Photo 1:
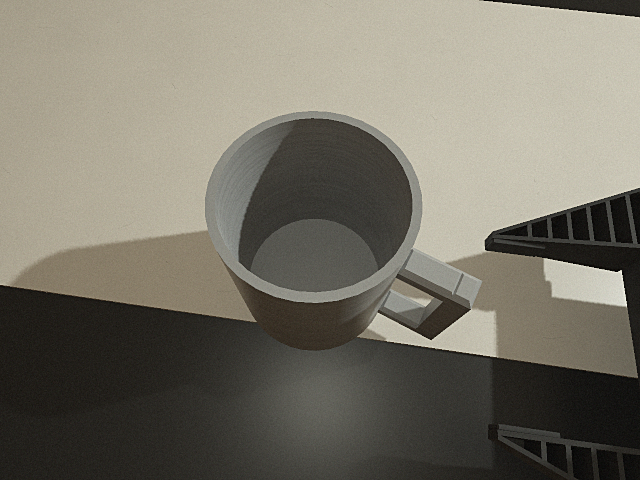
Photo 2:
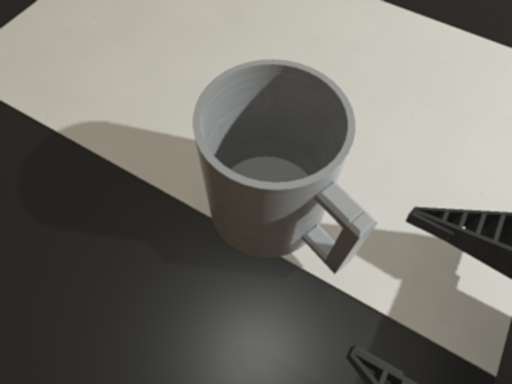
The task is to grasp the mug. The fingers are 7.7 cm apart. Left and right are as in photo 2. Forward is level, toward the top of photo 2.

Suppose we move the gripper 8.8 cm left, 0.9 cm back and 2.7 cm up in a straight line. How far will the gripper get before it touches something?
About 5.2 cm
